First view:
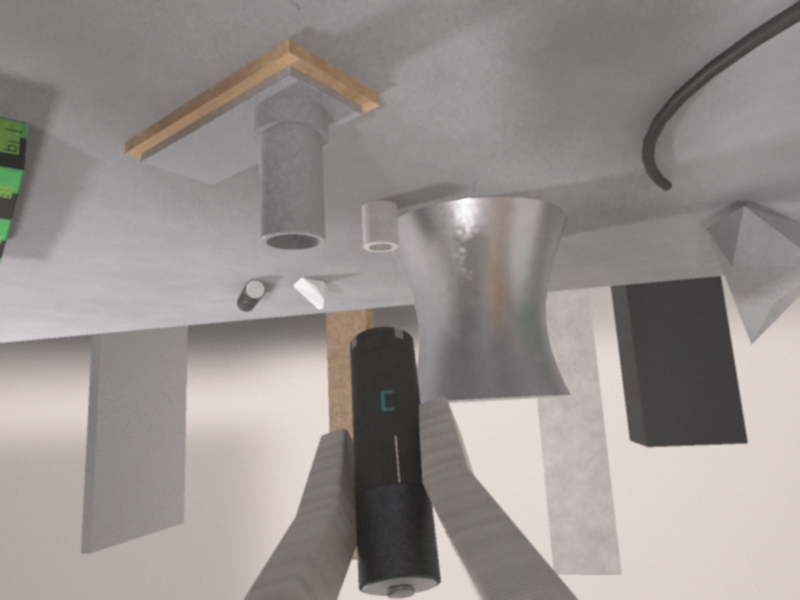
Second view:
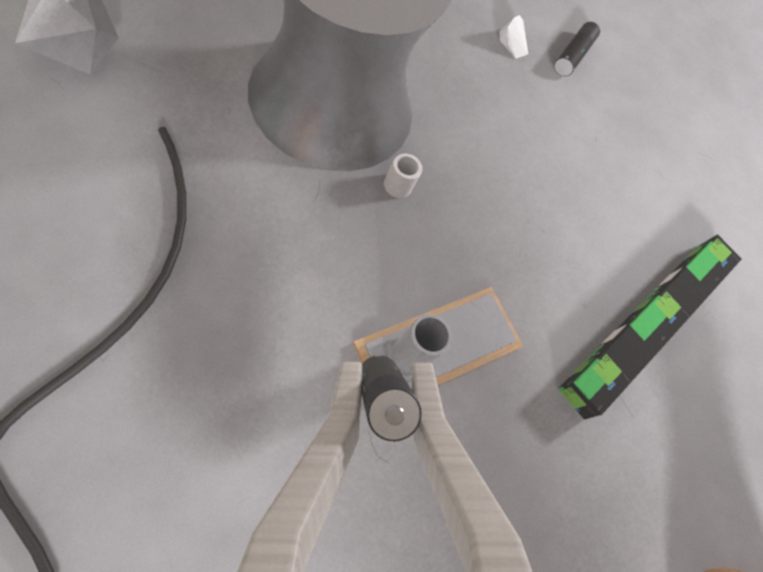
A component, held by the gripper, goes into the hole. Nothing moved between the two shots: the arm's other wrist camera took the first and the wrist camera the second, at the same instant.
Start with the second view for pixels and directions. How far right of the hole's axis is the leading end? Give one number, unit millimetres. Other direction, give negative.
-32.2
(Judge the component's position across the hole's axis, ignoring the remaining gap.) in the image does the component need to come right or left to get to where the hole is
right
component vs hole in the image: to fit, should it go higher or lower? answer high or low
high
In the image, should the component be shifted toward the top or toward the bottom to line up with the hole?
Toward the top
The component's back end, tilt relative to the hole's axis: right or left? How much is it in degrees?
Left, 7.5 degrees
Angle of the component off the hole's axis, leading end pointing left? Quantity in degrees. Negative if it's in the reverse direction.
-7.5
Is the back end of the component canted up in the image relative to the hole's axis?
No
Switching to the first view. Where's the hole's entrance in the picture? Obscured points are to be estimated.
[293, 242]
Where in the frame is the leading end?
[381, 343]
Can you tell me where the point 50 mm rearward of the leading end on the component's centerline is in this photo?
[400, 587]
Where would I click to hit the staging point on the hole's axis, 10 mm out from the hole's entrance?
[293, 275]
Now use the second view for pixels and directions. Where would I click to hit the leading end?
[378, 375]
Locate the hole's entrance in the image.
[431, 334]
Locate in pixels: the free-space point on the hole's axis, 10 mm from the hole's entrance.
[439, 327]
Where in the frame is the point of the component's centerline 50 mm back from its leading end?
[394, 414]
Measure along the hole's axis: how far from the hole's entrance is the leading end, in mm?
35.2 mm
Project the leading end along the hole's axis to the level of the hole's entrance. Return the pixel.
[358, 395]
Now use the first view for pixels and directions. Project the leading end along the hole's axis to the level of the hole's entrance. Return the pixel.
[375, 194]
